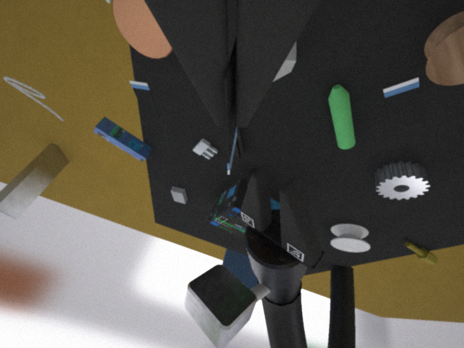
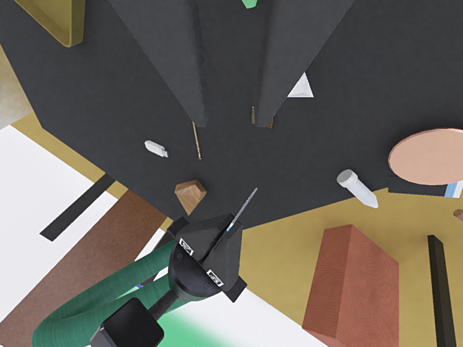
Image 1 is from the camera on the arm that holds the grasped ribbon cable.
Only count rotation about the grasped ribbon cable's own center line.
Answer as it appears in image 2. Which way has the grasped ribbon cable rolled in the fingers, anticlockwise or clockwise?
Anticlockwise
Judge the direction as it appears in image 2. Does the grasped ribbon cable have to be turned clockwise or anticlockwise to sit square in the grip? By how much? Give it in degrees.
Clockwise, 9 degrees
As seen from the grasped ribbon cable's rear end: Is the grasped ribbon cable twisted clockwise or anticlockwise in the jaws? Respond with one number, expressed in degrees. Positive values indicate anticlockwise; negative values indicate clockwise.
-9
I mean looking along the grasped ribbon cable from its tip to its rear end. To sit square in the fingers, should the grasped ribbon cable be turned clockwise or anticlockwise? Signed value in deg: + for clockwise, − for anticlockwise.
9
